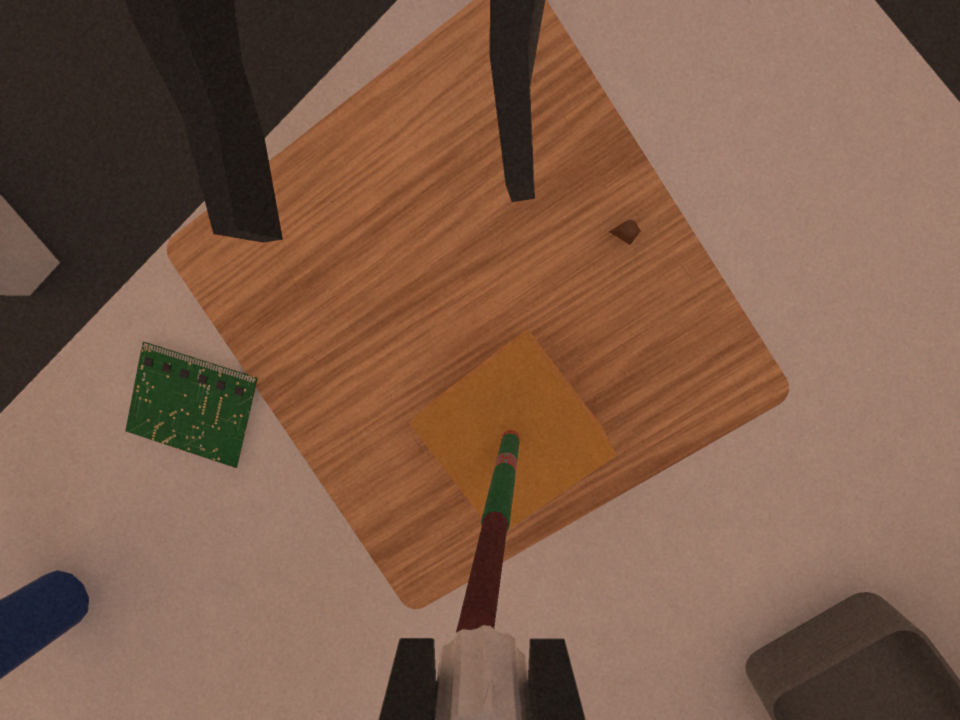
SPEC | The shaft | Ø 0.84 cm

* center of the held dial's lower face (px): [482, 665]
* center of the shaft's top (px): [474, 636]
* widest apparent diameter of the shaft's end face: 38 px
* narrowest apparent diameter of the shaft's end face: 34 px
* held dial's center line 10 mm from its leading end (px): [482, 711]
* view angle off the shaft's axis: 36°
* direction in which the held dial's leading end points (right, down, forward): [0.00, -0.17, 0.99]
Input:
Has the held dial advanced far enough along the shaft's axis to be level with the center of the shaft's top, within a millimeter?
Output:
no
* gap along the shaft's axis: 17.9 mm
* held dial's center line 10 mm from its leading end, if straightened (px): [475, 708]
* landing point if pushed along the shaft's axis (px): [490, 607]
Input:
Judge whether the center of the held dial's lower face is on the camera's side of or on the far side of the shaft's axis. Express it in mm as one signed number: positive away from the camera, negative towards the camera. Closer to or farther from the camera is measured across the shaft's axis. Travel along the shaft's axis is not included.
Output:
-7.5
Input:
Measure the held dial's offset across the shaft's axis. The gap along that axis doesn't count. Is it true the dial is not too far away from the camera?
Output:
Yes
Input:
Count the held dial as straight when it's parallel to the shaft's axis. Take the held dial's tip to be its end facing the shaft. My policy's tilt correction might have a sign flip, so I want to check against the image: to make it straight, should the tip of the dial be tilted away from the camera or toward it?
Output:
The tip should be tilted away from the camera.
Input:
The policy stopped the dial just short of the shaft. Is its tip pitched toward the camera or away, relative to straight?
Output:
Its tip is pitched toward the camera.
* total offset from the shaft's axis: 7.9 mm
